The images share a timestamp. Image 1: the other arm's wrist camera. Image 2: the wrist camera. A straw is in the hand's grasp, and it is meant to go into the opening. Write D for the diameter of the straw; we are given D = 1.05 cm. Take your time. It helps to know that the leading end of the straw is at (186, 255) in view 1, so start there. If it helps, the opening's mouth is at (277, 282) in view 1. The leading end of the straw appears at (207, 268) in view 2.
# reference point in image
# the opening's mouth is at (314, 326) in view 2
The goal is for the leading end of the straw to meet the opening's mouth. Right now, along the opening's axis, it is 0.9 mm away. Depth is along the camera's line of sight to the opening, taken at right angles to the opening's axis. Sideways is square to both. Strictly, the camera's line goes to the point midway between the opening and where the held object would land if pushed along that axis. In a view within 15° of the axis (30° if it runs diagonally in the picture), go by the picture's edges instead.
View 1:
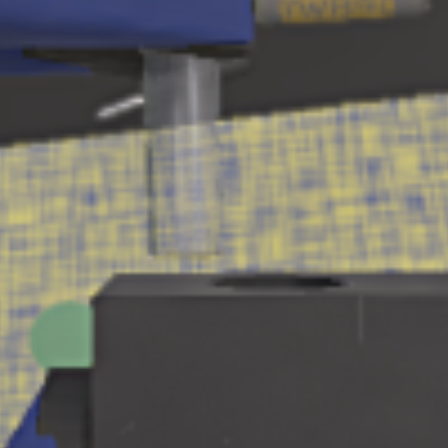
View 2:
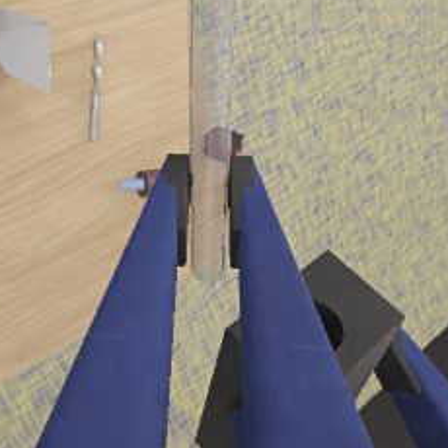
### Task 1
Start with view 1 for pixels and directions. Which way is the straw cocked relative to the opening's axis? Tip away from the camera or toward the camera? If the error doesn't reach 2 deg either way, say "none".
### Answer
Toward

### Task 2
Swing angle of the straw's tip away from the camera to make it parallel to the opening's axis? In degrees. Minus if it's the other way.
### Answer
8

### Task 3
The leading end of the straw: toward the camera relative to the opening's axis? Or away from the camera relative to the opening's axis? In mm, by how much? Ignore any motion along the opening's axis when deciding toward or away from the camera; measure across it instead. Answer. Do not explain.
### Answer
Away, 31 mm

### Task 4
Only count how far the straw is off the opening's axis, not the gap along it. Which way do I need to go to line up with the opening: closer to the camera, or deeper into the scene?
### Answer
Closer to the camera.

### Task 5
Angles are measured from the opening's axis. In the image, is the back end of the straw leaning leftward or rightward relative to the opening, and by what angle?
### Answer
Leftward, 2°

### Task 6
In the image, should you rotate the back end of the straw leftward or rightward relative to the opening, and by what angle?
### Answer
Rightward, 2°

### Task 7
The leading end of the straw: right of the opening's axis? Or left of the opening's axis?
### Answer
Left

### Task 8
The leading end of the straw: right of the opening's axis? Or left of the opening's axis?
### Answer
Left

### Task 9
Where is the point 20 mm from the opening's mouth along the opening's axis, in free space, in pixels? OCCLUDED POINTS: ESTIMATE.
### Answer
(276, 113)

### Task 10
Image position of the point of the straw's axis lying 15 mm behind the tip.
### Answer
(182, 149)

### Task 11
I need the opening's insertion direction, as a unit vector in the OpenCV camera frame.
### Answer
[0.01, 1.00, 0.02]

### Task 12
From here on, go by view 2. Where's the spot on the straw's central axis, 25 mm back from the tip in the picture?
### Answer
(208, 208)

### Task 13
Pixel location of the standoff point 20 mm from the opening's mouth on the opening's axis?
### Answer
(332, 285)

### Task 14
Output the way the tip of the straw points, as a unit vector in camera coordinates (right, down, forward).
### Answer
[0.04, 0.83, 0.55]

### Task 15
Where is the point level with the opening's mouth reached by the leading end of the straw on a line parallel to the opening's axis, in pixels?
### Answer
(207, 270)

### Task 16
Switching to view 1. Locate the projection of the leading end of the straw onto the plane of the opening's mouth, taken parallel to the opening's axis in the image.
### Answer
(186, 261)
